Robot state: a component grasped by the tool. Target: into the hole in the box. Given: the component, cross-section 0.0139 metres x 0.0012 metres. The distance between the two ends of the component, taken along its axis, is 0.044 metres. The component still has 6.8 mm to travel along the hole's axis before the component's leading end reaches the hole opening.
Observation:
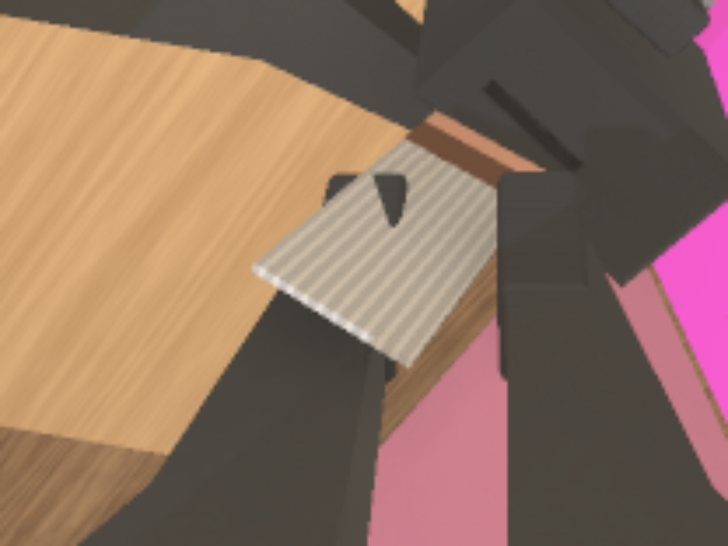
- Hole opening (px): (533, 128)
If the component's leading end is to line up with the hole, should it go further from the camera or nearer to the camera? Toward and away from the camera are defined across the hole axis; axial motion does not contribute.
Further
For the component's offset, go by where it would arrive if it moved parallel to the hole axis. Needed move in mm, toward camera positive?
-1.8 mm
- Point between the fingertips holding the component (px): (454, 214)
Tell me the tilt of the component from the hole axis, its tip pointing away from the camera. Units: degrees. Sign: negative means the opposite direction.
14
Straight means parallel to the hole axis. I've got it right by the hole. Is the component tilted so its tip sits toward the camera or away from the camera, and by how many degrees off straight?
Tip away from the camera, 14°
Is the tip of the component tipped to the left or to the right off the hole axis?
Right
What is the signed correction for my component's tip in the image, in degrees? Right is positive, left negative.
-15°
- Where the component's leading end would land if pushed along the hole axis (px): (491, 114)
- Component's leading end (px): (490, 146)
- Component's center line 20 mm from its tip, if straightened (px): (488, 262)
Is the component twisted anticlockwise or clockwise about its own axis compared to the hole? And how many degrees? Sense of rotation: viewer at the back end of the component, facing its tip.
24 deg anticlockwise
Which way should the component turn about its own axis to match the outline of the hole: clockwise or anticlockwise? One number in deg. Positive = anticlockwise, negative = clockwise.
-24
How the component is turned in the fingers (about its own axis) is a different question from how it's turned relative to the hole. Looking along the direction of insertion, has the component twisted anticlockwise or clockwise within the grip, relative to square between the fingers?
clockwise
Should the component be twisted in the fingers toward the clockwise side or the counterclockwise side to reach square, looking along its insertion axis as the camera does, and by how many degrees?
the counterclockwise side, 25 degrees
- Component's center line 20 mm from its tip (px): (431, 208)
